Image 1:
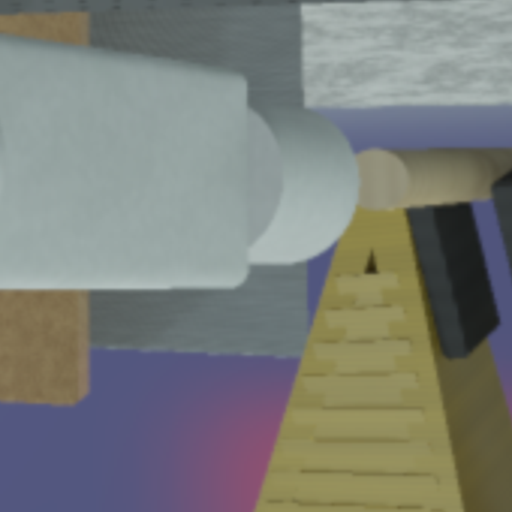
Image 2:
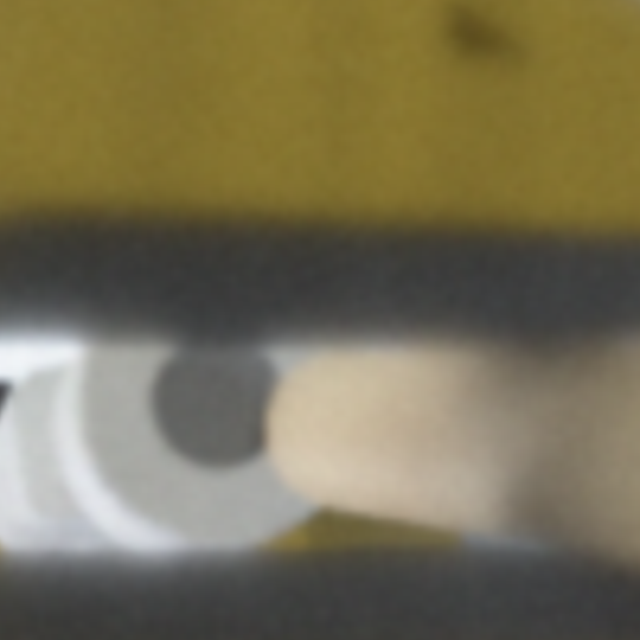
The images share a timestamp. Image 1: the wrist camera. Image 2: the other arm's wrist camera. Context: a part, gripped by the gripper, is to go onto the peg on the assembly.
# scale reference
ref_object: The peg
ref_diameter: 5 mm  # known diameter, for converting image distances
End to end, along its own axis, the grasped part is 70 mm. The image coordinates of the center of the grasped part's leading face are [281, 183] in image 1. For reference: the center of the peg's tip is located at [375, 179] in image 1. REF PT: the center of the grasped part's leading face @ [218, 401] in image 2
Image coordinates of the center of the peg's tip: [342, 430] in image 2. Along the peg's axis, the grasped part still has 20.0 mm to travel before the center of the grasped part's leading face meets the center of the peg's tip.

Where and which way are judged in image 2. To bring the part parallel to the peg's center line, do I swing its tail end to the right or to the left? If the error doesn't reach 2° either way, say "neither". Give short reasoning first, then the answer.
Leading end at [218, 401]
50 mm back along its center line: [107, 499]
If it were straight, that would be at [36, 395]
The difference has a component of 69.0 px to the right
At about 17.86 px/mm, that's 69.0 / 17.86 = 3.9 mm
Its tail end leans asin(3.9 / 50) = 4° that way, so its leading end points to the left
=> left
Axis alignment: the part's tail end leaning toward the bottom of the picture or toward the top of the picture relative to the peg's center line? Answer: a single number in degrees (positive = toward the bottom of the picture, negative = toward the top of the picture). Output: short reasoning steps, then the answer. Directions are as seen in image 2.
Leading end at [218, 401]
50 mm back along its center line: [107, 499]
If it were straight, that would be at [36, 395]
The difference has a component of 104.4 px toward the bottom of the picture
At about 17.91 px/mm, that's 104.4 / 17.91 = 5.8 mm
Its tail end leans asin(5.8 / 50) = 7° that way, so its leading end points toward the top of the picture
=> 7
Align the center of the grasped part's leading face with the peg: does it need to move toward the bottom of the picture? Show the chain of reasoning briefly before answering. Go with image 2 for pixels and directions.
Leading end at [218, 401], peg at [342, 430]
Gap along the axis ≈ 20.0 mm
Pushed straight on, it lands at [343, 405]
Its miss has a component of 24.6 px toward the top of the picture
Scale that way ≈ 30.91 px/mm
Offset = 24.6 / 30.91 = 0.8 mm
=> yes
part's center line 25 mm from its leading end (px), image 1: [56, 167]
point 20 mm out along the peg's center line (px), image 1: [270, 185]
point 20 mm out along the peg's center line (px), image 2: [217, 421]
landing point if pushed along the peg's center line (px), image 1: [385, 177]
